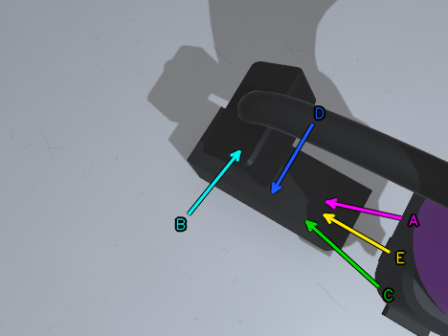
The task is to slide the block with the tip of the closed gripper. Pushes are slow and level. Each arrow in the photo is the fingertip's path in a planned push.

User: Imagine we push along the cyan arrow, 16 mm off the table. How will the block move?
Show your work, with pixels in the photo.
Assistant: The push goes from (189, 213) to (239, 151).
In the photo, it goes mostly up.
The center of mass is at (276, 183).
The push's line passes left of the center of mass.
Pushing up, left of the center of mass, turns it clockwise.
Answer: It slides, and turns clockwise by about 35° (seen from above).
